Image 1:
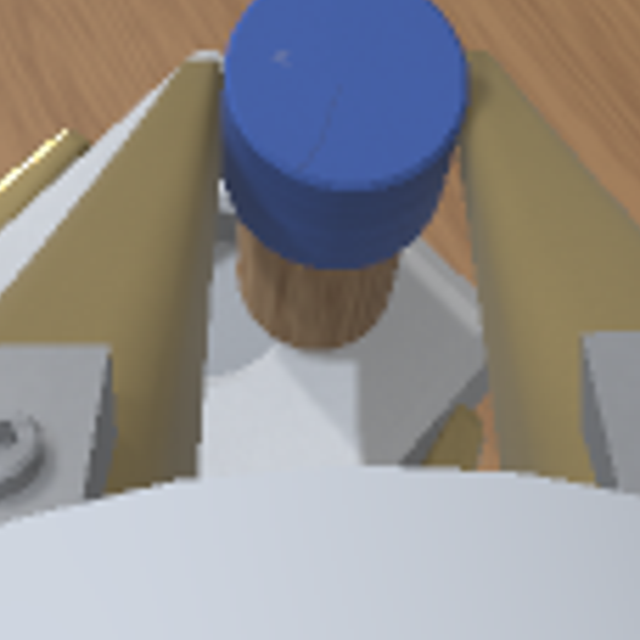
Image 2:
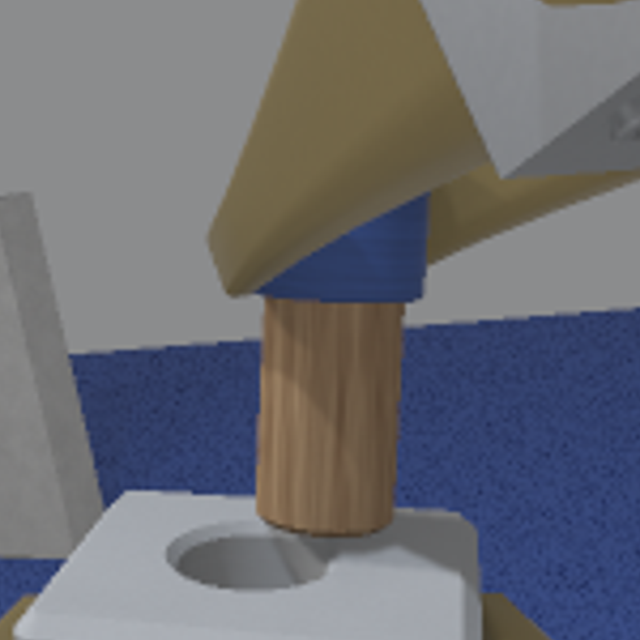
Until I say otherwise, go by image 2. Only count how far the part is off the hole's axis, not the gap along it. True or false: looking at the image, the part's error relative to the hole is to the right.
True
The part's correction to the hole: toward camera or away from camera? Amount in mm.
Toward camera, 7 mm.
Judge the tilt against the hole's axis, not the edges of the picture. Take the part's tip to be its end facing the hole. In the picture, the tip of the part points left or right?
left
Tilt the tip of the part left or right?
Right
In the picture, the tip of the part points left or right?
left
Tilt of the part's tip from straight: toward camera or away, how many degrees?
Toward, 6°
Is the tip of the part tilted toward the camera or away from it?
toward
